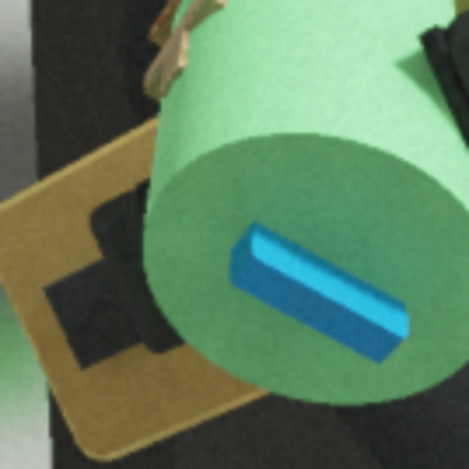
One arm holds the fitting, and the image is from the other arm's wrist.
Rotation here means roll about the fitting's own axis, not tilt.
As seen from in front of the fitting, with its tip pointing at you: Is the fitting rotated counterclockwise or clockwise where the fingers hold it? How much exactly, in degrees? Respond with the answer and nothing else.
27.7° counterclockwise
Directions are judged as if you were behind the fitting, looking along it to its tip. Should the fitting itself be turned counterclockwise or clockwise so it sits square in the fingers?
Counterclockwise
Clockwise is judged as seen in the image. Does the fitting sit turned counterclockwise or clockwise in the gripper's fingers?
Counterclockwise
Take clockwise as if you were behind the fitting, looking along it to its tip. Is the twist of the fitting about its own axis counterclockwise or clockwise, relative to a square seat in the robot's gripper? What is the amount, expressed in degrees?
27.7° clockwise
